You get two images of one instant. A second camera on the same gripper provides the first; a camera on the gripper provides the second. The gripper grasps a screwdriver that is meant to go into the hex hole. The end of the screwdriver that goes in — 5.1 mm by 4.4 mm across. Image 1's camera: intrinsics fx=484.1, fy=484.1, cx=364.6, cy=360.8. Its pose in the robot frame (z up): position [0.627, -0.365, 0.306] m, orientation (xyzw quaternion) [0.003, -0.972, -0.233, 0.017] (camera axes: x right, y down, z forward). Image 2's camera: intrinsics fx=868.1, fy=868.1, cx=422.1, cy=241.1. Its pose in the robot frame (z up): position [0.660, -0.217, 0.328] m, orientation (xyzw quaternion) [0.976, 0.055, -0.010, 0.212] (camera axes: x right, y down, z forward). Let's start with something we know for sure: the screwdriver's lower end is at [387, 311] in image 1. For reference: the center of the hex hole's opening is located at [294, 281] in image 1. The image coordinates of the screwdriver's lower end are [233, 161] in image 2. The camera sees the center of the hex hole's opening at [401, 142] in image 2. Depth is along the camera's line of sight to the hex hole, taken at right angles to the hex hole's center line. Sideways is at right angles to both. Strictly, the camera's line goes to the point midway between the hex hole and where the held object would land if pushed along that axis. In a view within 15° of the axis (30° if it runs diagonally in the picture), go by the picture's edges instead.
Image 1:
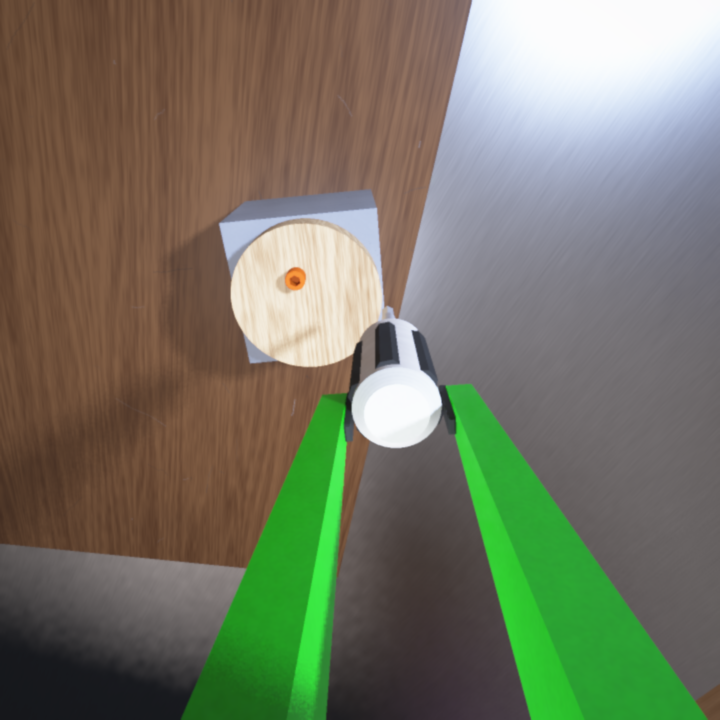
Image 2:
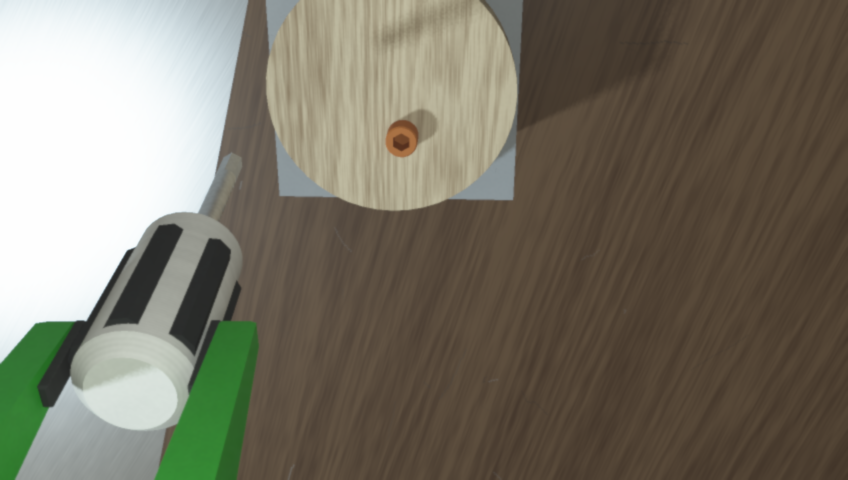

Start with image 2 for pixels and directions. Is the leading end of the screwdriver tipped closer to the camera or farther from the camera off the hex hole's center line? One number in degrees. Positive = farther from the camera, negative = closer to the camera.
-4

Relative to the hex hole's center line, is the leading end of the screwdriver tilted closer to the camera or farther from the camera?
Closer

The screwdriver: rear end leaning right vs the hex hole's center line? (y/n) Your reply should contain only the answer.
Yes

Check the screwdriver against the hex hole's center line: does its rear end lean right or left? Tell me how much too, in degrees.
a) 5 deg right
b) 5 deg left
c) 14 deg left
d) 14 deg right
a
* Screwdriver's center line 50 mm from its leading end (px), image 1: [391, 354]
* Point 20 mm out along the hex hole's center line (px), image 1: [290, 295]
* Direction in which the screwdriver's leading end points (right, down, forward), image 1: [0.02, -0.36, 0.93]
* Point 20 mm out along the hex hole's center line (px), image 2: [396, 165]
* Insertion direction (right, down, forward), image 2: [0.04, -0.41, 0.91]
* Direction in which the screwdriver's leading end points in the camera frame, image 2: [0.00, -0.51, 0.86]
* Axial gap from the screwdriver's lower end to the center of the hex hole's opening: 35 mm
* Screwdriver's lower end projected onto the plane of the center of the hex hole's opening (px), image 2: [262, 121]
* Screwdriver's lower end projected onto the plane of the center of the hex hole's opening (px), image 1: [382, 284]

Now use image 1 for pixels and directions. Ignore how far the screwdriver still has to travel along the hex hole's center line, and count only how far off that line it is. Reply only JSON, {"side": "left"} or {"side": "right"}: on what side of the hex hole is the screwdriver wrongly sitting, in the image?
{"side": "right"}

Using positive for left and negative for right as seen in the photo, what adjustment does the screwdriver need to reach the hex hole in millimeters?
+41 mm
